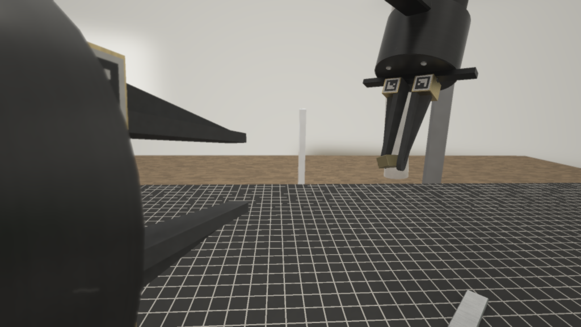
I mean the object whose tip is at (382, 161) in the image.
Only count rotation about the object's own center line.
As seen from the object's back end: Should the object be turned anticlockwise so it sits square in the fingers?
Yes
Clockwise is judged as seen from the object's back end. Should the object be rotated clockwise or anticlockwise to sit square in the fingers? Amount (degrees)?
21.7° anticlockwise
